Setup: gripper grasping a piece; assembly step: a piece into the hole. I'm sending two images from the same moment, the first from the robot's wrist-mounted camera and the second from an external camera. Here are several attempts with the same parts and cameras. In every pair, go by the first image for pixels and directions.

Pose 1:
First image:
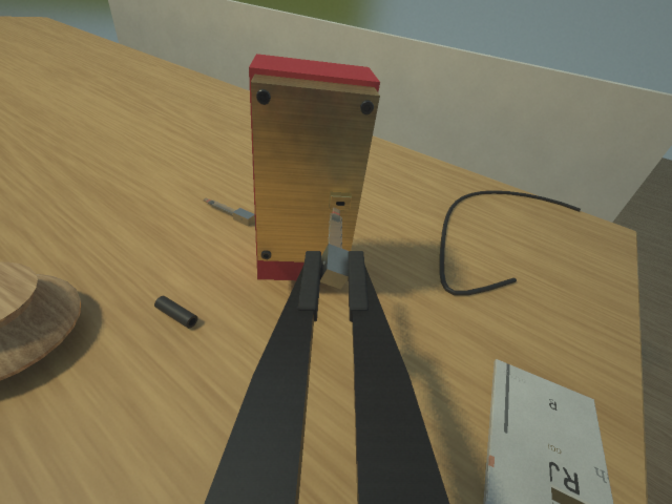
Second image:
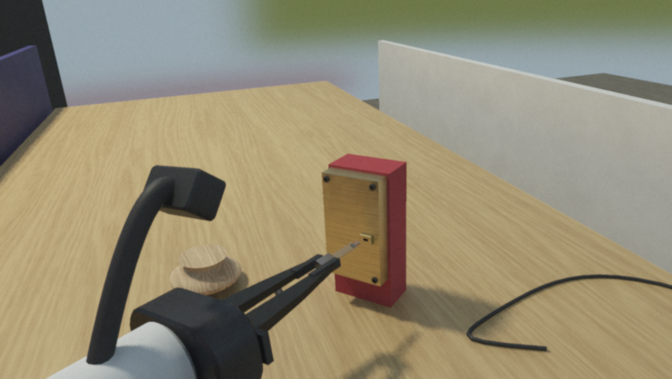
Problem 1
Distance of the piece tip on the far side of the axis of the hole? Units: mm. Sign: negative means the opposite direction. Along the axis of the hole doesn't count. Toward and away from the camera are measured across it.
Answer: -1.3

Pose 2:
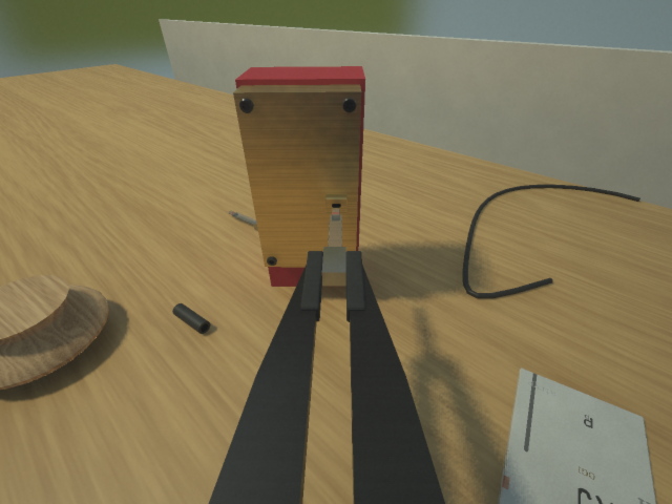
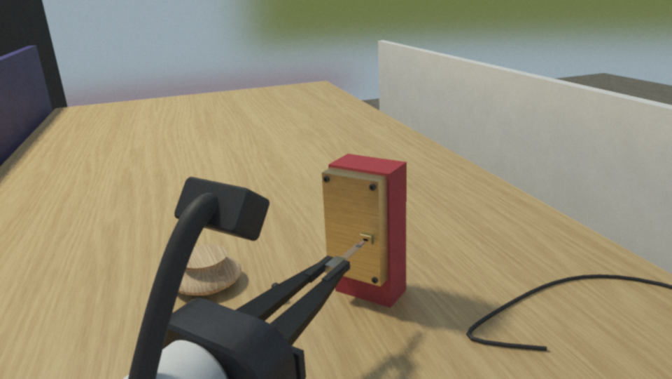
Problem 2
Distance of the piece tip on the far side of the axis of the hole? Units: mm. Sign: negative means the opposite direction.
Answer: 0.0
